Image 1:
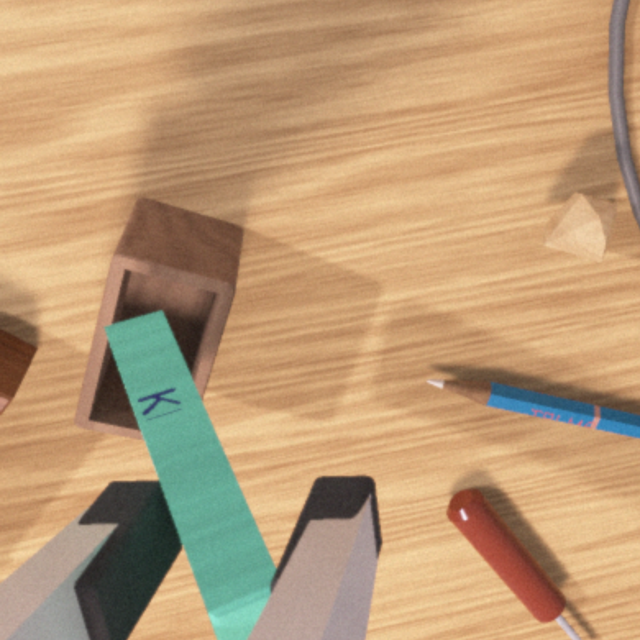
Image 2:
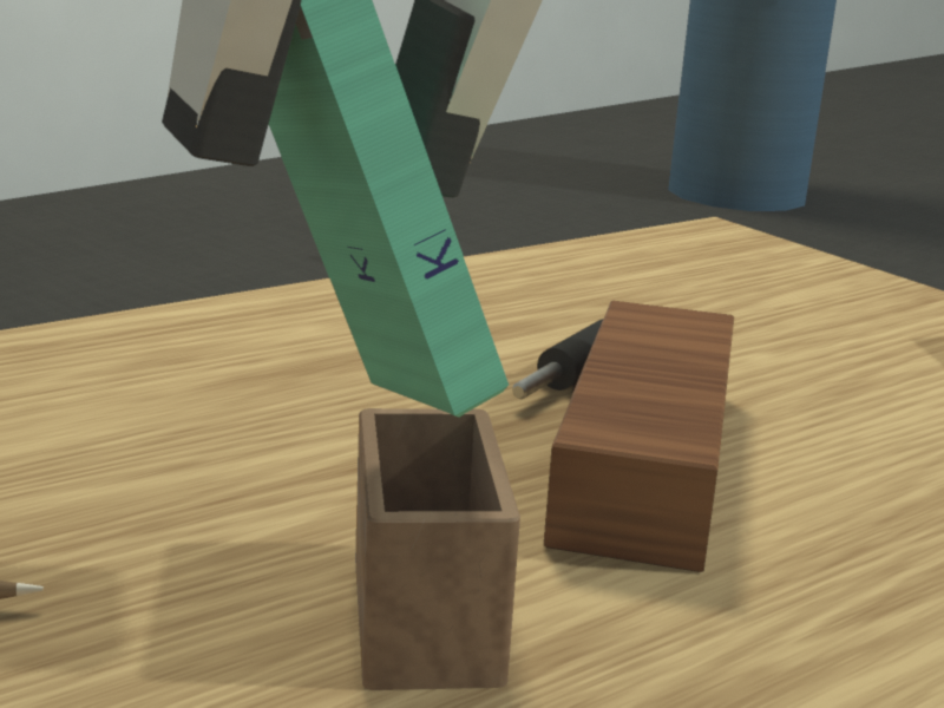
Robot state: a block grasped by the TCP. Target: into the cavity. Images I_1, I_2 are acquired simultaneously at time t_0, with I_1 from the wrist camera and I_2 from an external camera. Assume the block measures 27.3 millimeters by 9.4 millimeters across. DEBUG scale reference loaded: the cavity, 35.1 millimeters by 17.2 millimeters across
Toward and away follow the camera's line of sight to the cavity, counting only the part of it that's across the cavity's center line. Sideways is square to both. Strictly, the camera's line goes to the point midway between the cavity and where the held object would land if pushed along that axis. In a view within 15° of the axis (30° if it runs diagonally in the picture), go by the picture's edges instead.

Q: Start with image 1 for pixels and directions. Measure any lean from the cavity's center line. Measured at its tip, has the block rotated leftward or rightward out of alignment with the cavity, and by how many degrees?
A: Leftward, 22°
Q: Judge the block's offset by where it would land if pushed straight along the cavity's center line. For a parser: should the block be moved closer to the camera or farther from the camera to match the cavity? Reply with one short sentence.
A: It should be moved farther from the camera.
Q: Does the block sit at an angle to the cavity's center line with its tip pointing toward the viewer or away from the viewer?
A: toward
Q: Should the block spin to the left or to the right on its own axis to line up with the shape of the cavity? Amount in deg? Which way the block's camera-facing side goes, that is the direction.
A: right, 25 degrees
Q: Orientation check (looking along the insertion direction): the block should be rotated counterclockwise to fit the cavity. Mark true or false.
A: False
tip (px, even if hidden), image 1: [150, 373]
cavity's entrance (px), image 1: [152, 358]
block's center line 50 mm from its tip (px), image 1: [236, 587]
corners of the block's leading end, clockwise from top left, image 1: [109, 326], [156, 312], [187, 415], [145, 428]
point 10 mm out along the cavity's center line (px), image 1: [145, 386]
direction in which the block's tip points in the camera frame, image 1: [-0.51, -0.61, 0.61]
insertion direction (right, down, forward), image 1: [-0.21, -0.52, 0.83]
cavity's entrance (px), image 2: [433, 458]
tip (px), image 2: [438, 389]
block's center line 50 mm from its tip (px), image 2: [317, 68]
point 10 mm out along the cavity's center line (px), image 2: [436, 400]
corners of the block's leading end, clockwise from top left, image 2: [380, 387], [420, 365], [502, 392], [459, 417]
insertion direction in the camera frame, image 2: [-0.05, 0.93, 0.36]
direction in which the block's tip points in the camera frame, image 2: [0.32, 0.89, 0.33]
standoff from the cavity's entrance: 14.2 mm
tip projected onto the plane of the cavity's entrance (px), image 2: [434, 475]
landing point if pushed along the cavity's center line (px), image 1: [161, 334]
